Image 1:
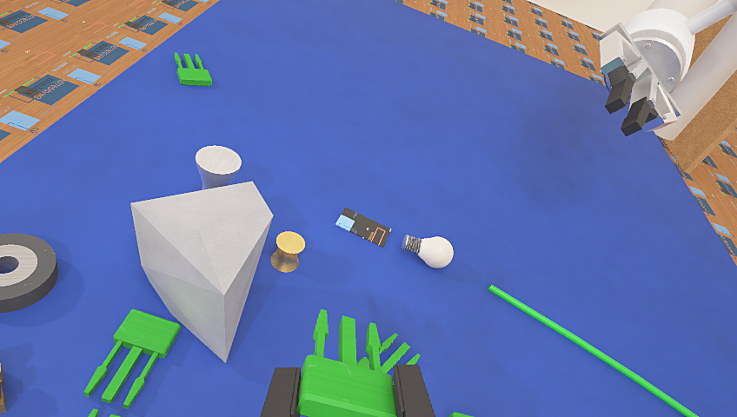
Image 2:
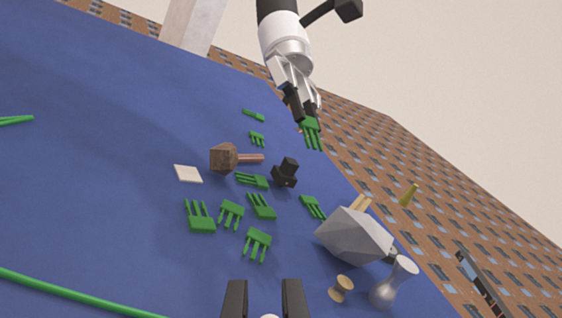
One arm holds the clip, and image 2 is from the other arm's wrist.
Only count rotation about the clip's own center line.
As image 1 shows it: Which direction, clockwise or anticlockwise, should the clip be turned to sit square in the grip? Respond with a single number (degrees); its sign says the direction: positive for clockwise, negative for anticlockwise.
-18
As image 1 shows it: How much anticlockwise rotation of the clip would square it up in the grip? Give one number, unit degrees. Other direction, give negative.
18
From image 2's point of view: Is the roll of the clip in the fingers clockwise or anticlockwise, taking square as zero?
Anticlockwise
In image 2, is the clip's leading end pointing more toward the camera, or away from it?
Toward
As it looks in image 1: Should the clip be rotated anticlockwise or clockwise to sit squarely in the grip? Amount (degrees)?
Anticlockwise, 18 degrees
